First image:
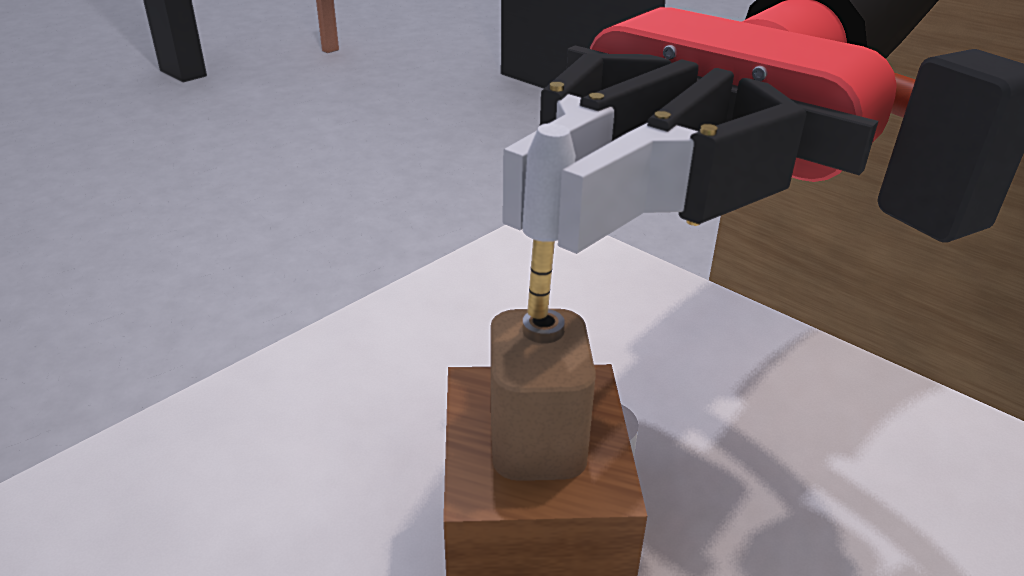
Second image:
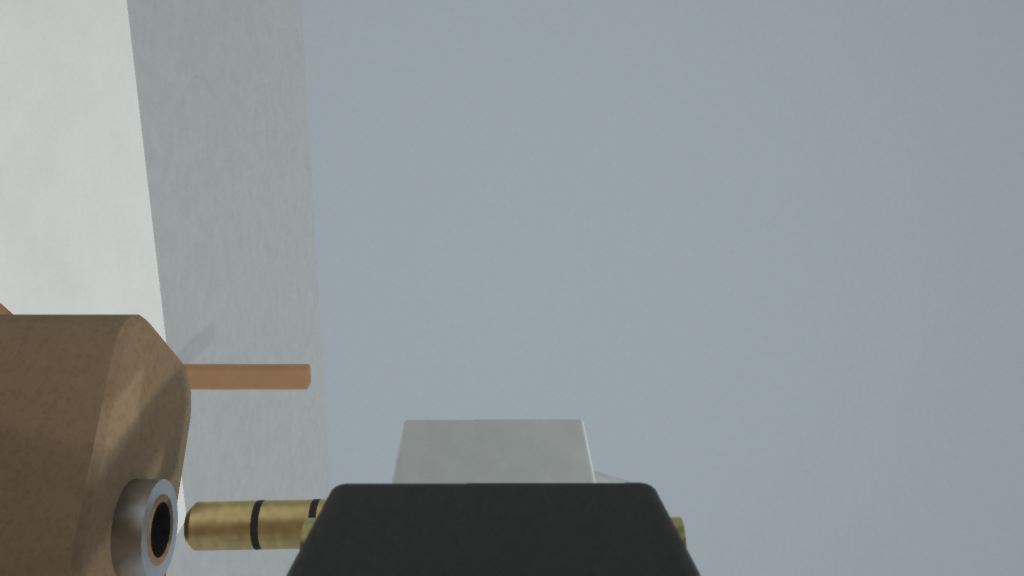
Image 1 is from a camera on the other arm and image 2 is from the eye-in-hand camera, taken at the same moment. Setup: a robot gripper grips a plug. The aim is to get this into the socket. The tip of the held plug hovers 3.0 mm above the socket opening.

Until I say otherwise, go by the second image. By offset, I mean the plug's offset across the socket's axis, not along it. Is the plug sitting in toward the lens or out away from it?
out

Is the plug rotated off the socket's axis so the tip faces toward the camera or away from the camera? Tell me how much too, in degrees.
Away, 2°
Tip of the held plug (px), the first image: (537, 314)
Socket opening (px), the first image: (543, 320)
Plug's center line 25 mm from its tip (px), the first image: (543, 244)
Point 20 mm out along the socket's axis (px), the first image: (546, 266)
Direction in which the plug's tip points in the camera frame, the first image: [-0.05, 0.83, 0.56]
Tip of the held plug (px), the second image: (189, 526)
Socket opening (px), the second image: (160, 529)
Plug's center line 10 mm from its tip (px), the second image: (264, 524)
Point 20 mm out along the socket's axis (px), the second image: (314, 528)
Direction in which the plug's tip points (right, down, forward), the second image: [-1.00, 0.02, 0.01]
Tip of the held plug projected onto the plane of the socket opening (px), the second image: (166, 526)
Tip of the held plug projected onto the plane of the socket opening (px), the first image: (537, 322)

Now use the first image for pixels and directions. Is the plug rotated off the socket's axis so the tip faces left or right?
Left
